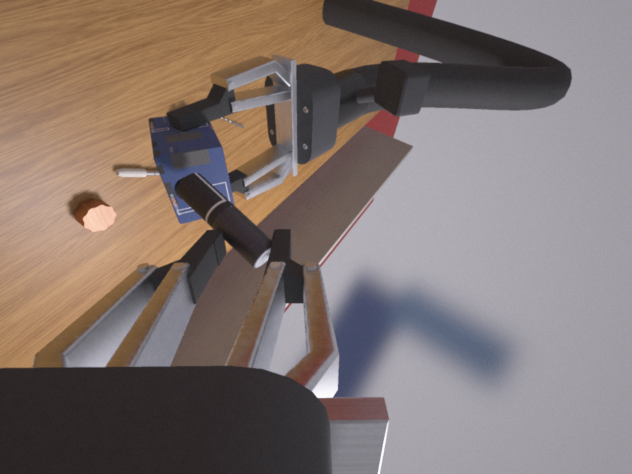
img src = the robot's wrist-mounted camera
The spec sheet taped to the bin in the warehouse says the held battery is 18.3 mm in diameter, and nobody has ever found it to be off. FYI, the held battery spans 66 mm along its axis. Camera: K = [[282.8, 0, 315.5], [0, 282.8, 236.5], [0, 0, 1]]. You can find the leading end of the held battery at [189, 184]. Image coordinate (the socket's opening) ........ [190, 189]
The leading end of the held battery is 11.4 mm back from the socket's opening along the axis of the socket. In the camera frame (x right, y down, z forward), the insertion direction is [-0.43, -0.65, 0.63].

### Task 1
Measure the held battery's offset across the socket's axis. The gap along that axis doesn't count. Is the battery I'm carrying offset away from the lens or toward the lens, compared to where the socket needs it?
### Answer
It's offset toward the lens.
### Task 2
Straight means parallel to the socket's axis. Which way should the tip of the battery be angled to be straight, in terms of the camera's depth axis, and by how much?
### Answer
Away from the camera, 19.2°
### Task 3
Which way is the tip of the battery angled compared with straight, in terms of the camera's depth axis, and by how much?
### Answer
Toward the camera, 19.2°
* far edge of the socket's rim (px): [193, 200]
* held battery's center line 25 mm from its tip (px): [217, 211]
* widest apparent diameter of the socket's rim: 31 px
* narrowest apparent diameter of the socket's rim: 25 px
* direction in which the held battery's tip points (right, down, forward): [-0.74, -0.65, 0.18]
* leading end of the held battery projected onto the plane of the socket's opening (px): [187, 175]
